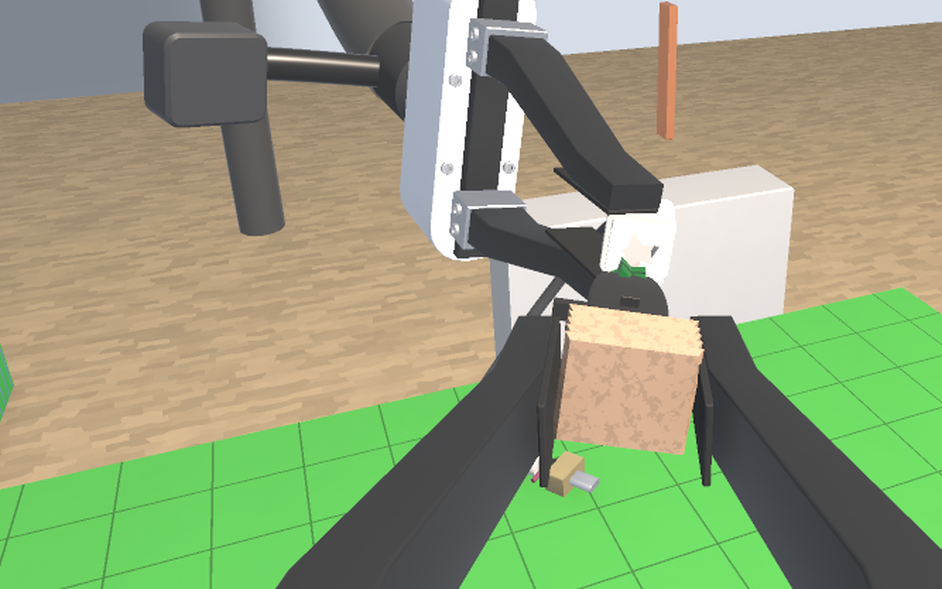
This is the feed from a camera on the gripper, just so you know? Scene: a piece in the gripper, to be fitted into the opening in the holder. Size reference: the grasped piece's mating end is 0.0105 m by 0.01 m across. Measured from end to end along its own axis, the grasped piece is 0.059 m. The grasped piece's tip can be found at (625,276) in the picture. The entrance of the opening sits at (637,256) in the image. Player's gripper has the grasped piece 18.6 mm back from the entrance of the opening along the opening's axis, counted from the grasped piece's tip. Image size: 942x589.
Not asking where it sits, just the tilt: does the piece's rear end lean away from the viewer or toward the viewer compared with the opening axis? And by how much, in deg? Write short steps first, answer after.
If it were straight, the piece would be seen about 24° from end-on
It's seen about 22° from end-on
Its rear end leans 24 - 22 = 2° toward the viewer, so its tip points away from the viewer
Answer: 2° toward
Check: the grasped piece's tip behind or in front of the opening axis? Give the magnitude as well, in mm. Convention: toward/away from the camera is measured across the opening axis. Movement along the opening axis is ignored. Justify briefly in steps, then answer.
Tip at (625,276), opening at (637,256)
Gap along the axis ≈ 18.6 mm
Pushed straight in, it lands at (627,248)
Its miss has a component of 8.1 px toward the viewer
Scale that way ≈ 3.45 px/mm
Offset = 8.1 / 3.45 = 2.3 mm
Answer: 2.3 mm in front
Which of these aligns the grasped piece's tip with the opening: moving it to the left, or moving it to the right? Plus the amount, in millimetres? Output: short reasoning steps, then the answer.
Tip at (625,276), opening at (637,256)
Gap along the axis ≈ 18.6 mm
Pushed straight in, it lands at (627,248)
Its miss has a component of 10.0 px to the left
Scale that way ≈ 3.72 px/mm
Offset = 10.0 / 3.72 = 2.7 mm
Answer: 2.7 mm right
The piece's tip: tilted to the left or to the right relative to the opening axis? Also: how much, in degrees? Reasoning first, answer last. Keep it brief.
Tip at (625,276)
50 mm back along its center line: (626,374)
If it were straight, that would be at (619,380)
The difference has a component of 6.4 px to the right
At about 5.15 px/mm, that's 6.4 / 5.15 = 1.2 mm
Its rear end leans asin(1.2 / 50) = 1° that way, so its tip points to the left
Answer: 1° left
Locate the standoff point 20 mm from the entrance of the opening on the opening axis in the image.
(636,287)
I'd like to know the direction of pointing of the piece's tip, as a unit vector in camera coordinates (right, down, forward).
[-0.02, -0.31, 0.95]
